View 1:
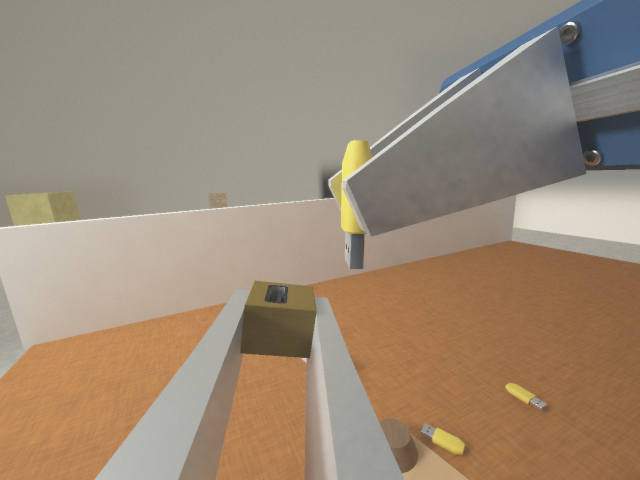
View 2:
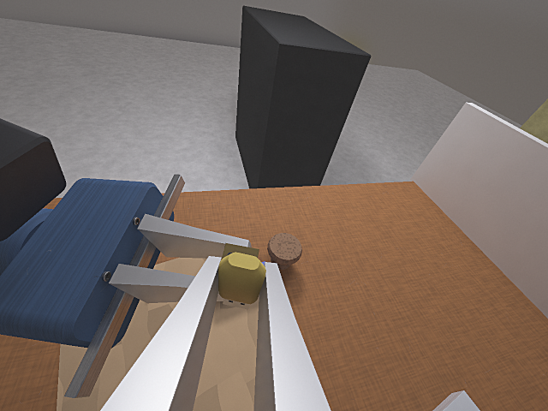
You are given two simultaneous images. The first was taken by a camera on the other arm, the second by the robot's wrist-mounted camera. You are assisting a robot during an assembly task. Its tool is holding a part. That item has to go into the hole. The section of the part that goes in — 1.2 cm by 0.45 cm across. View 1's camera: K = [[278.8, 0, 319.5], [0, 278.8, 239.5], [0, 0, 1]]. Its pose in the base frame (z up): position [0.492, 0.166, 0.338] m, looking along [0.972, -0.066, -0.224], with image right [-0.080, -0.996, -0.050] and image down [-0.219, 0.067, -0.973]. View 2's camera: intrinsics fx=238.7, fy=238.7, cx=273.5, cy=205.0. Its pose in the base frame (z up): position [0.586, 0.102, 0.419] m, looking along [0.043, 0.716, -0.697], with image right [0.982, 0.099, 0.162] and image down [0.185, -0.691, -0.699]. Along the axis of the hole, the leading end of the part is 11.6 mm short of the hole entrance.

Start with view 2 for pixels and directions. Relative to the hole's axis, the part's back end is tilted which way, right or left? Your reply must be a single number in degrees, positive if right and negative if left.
1
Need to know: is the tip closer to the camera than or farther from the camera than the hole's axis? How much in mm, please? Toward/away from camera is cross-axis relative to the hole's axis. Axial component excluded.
25 mm closer
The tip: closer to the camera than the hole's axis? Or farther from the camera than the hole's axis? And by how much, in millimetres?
25 mm closer
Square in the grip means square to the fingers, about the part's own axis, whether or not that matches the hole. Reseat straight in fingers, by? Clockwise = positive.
-7°
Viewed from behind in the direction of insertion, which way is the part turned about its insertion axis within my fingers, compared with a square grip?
Clockwise
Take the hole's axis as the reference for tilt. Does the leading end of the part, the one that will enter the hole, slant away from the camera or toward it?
toward
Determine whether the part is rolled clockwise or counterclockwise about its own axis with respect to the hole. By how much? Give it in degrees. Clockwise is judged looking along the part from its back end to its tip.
2° clockwise
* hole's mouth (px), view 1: (277, 293)
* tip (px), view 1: (353, 264)
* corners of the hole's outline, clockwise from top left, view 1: (271, 285), (285, 287), (283, 302), (267, 300)
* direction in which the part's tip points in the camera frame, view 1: [-0.01, 0.98, 0.20]
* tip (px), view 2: (237, 302)
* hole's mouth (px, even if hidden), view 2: (239, 259)
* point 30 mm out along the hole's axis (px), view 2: (241, 235)
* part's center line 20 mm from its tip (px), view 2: (240, 284)
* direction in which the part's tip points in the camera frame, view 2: [-0.17, 0.65, 0.74]
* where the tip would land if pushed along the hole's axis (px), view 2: (236, 307)
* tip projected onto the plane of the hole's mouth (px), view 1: (348, 296)
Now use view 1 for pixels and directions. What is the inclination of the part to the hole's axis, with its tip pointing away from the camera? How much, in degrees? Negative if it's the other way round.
1
